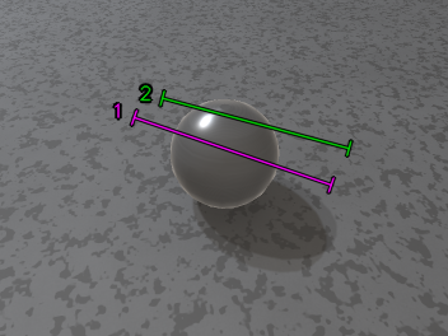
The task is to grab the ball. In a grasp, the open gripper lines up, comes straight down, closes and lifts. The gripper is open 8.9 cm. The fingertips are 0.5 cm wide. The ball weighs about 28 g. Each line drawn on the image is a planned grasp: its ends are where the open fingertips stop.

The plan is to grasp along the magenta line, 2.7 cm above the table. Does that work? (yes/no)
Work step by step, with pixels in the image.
Open fingertips: (134, 117) and (331, 185)
Way in: clear.
The fingers overlap it by 1.8 cm from their tips.
Width at the pads: 4.2 cm
Once gripped, the pads press on it about 10° from head-on.
Weight: about 28 g
Center of mass: (224, 153), 0.2 cm horizontally from the middle of where it's gripped
The pads can hold that.
Answer: yes
